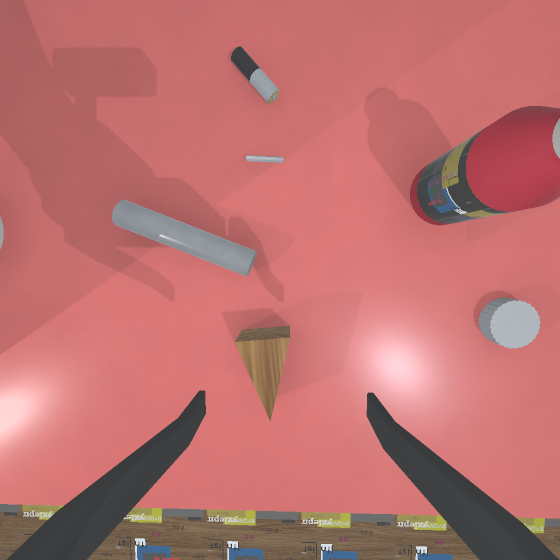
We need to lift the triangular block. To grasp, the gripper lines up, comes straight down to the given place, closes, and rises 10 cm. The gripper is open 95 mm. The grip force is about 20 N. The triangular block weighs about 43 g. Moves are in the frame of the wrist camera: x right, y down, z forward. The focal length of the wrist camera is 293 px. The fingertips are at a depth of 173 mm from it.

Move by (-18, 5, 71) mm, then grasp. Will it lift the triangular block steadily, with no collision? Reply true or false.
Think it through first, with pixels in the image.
Open fingertips: (205, 372) and (319, 374)
Their height above the table: 48 mm
Way in: clear.
Between the pads: nothing. They close 6 mm short of it.
Answer: false

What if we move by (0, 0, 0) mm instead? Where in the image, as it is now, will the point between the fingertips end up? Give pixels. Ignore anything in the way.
(285, 403)

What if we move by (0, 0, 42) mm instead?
(284, 379)
